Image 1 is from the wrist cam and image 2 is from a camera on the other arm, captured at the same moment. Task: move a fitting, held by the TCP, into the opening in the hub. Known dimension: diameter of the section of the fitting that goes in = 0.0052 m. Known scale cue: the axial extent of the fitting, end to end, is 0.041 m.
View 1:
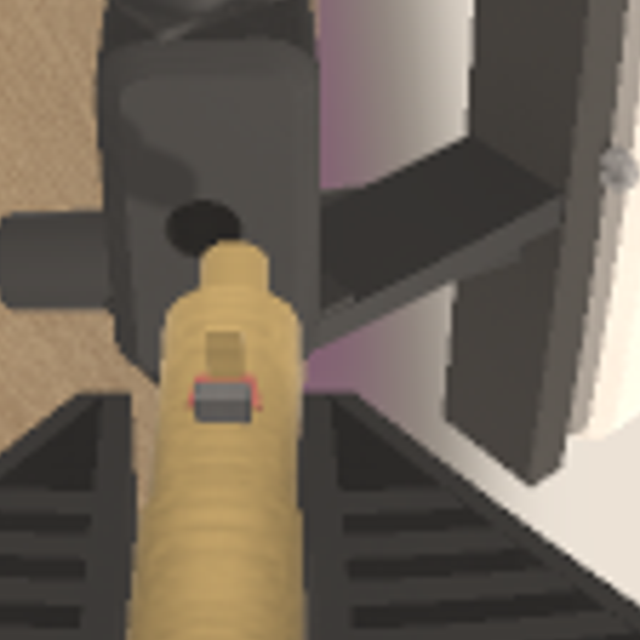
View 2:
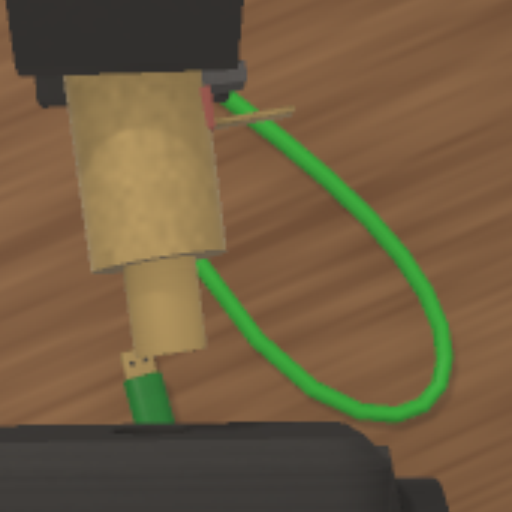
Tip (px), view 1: (235, 262)
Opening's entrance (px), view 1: (203, 230)
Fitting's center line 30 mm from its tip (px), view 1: (216, 610)
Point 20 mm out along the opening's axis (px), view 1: (201, 411)
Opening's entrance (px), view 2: (152, 430)
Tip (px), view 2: (170, 353)
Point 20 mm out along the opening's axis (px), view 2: (151, 144)
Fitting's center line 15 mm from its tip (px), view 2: (141, 134)
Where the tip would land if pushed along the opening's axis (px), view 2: (170, 433)
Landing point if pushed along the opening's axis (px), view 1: (234, 216)

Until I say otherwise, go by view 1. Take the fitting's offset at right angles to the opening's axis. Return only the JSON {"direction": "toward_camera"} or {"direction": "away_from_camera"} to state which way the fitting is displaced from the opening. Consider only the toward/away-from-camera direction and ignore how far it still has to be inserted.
{"direction": "toward_camera"}

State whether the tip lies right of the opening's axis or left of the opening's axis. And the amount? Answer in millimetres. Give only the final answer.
Right, 2.4 mm

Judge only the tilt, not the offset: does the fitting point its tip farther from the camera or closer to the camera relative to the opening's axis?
Closer

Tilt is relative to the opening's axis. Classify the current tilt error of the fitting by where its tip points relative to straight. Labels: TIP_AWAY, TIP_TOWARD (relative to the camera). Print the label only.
TIP_TOWARD

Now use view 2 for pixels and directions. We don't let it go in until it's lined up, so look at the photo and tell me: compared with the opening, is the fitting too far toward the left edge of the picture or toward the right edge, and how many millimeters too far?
Toward the right edge, 1.4 mm

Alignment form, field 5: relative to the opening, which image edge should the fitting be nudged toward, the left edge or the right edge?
Left edge

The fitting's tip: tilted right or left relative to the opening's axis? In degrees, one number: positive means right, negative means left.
+7.8
